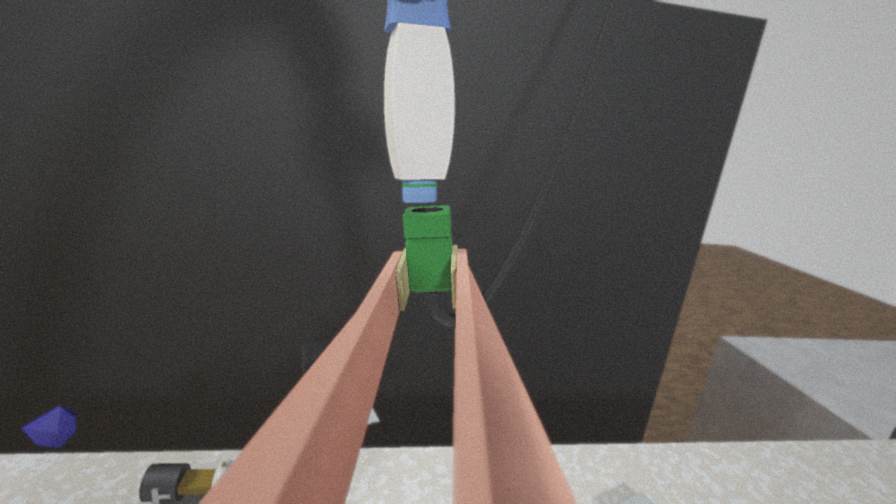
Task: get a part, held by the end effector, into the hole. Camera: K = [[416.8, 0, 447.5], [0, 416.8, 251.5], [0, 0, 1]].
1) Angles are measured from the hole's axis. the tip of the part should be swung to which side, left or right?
right
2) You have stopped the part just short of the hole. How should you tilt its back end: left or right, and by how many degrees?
Left, 3°
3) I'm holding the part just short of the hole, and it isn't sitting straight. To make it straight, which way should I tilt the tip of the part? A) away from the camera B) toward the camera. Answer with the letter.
A
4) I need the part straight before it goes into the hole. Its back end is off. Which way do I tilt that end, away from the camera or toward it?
Toward the camera.
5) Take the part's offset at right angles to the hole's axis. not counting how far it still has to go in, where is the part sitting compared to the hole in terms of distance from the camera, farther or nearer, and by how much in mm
nearer, 12.5 mm
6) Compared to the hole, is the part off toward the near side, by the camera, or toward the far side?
Toward the near side, 12.5 mm.
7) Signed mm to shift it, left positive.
-1.8 mm
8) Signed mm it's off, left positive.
1.8 mm
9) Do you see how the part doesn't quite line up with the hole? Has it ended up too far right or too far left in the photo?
It's ended up too far left.
